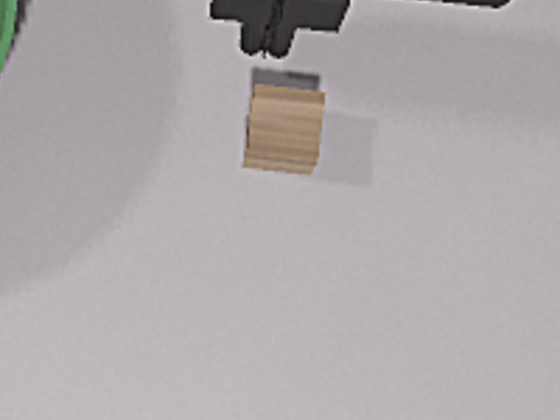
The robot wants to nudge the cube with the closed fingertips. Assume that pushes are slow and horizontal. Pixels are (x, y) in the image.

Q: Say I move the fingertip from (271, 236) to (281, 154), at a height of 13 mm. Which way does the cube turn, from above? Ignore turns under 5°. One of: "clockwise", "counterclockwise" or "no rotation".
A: no rotation
